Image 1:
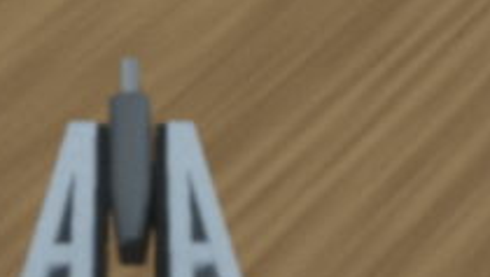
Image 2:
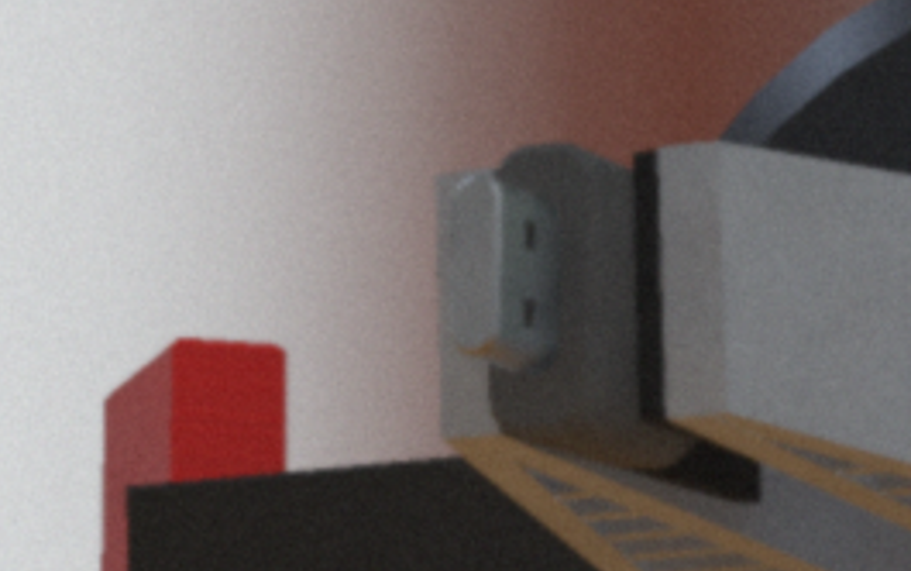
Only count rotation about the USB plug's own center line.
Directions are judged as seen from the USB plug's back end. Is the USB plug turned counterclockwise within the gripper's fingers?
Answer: Yes
